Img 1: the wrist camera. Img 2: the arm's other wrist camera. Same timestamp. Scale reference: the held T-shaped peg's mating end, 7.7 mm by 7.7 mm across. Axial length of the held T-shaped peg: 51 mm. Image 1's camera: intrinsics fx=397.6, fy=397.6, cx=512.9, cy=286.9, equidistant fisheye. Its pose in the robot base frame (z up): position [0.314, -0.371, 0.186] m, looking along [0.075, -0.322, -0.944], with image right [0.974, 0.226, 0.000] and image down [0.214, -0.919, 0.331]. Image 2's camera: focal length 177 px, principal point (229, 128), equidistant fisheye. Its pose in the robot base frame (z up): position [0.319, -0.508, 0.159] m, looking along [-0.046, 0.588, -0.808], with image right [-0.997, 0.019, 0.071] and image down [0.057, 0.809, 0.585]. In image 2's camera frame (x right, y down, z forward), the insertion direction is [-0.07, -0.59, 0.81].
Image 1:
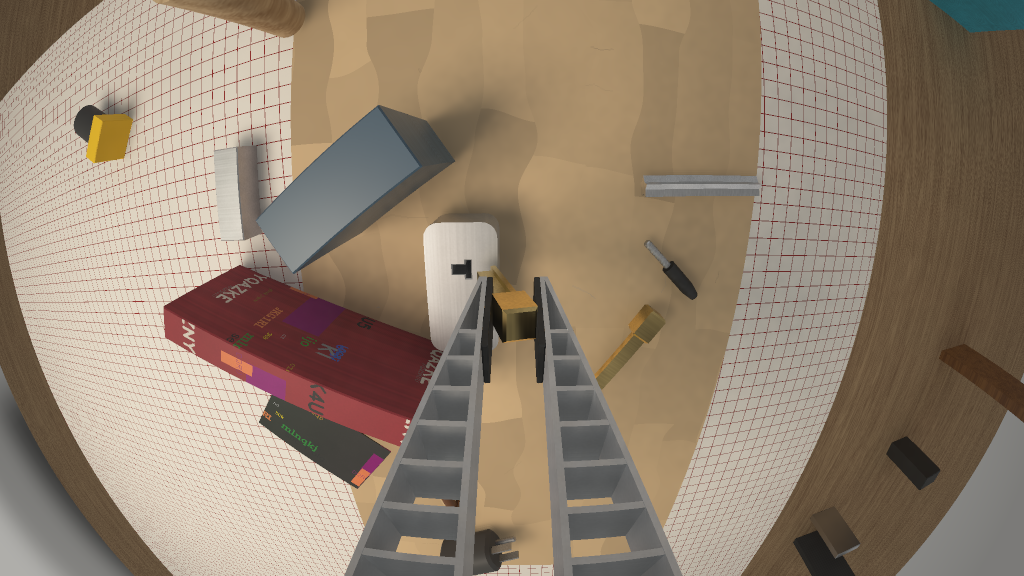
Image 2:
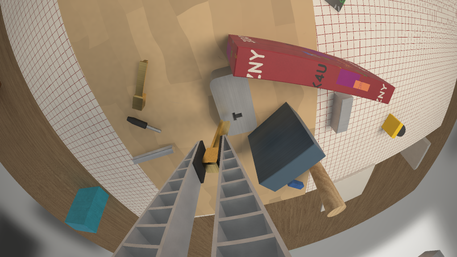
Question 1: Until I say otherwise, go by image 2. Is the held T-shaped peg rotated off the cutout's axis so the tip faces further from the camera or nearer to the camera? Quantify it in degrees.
Nearer, 2 degrees
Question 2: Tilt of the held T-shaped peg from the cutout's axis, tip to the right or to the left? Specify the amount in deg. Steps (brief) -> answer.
Tip at (225, 122)
50 mm back along its center line: (211, 168)
If it were straight, that would be at (230, 166)
The difference has a component of 19.7 px to the left
At about 1.51 px/mm, that's 19.7 / 1.51 = 13.0 mm
Its rear end leans asin(13.0 / 50) = 15° that way, so its tip points to the right
Answer: Right, 15 degrees
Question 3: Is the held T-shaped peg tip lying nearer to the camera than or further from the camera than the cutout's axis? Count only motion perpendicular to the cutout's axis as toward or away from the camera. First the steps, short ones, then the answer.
Image 2: tip at (225, 122), cutout at (237, 116)
Image 1: tip at (486, 275), cutout at (461, 269)
Let g be the gap along the axis, d the offset away from image 2's camera, and s the offset to the right in image 2
s ≈ -11.0 mm
In image 2 it looks 3.7 mm out along the axis: 0.54 g + 0.84 d + 0.05 s = 3.7
In image 1 it looks -1.8 mm out along the axis: 0.31 g - 0.9 d + 0.29 s = -1.8
Solving: g = 6.7 mm, d = 0.8 mm
Answer: Further
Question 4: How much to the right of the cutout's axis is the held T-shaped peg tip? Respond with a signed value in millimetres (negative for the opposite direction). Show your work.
Tip at (225, 122), cutout at (237, 116)
Gap along the axis ≈ 6.7 mm
Pushed straight in, it lands at (225, 118)
Its miss has a component of 12.2 px to the left
Scale that way ≈ 1.11 px/mm
Offset = 12.2 / 1.11 = 11.0 mm
Answer: -11.0
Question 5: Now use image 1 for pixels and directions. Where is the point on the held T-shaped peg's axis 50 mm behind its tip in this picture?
(520, 325)
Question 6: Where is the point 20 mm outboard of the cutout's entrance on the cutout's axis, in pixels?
(455, 284)
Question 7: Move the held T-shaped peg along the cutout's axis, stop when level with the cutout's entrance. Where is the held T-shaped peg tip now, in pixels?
(487, 270)
